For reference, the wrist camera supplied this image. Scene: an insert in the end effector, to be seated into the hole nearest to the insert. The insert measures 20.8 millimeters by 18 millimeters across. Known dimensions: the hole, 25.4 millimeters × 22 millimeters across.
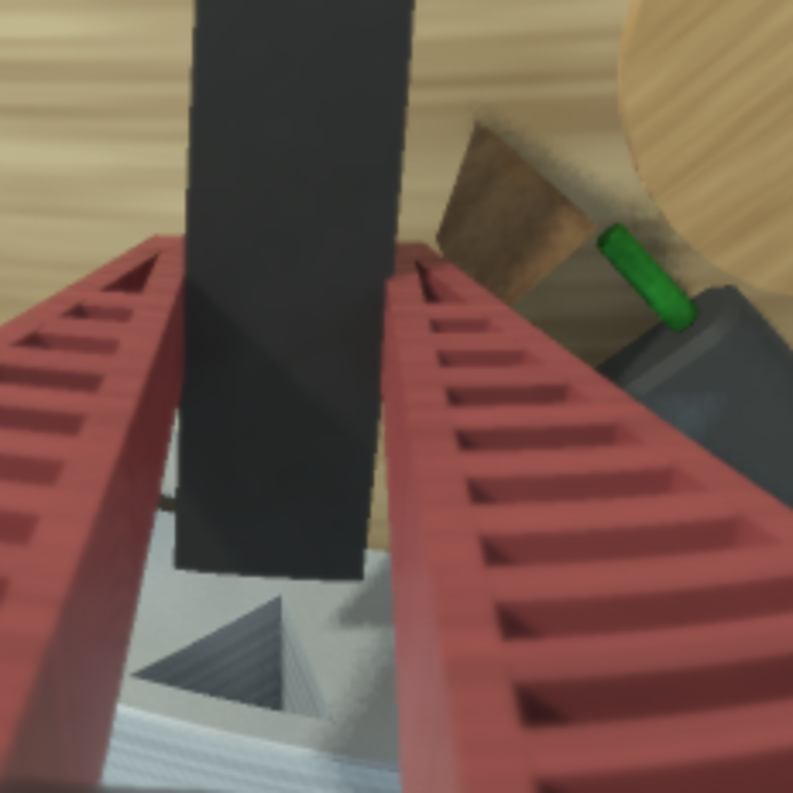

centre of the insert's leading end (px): [270, 553]
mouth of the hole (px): [247, 662]
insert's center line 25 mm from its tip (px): [282, 371]
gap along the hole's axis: 18.8 mm
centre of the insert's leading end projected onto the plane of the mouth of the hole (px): [267, 663]
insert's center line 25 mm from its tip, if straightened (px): [274, 376]
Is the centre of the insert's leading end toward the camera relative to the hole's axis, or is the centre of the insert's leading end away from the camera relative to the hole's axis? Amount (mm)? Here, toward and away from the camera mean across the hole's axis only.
0.0 mm
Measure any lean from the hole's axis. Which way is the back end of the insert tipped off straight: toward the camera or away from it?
The back end is tipped away from the camera.
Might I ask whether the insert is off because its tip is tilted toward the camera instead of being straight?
Yes
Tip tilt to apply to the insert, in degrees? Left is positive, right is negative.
-1.9°
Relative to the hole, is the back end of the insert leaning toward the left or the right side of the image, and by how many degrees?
Toward the right side, 1.9 degrees
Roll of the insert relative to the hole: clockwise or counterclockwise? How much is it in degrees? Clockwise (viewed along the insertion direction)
counterclockwise, 13.9 degrees
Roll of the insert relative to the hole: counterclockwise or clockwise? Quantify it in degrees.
counterclockwise, 13.9 degrees
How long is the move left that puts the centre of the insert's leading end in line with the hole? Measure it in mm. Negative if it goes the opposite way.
2.4
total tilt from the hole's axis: 3.0 degrees
